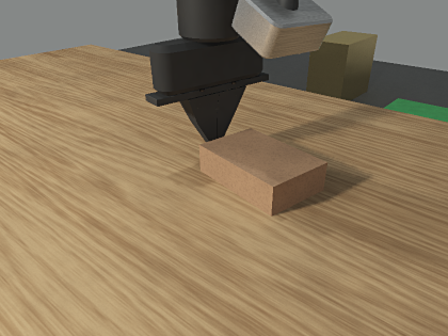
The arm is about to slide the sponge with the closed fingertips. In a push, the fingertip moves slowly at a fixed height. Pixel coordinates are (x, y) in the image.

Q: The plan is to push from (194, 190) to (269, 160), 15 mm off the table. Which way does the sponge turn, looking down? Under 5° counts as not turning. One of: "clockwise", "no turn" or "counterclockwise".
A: no turn
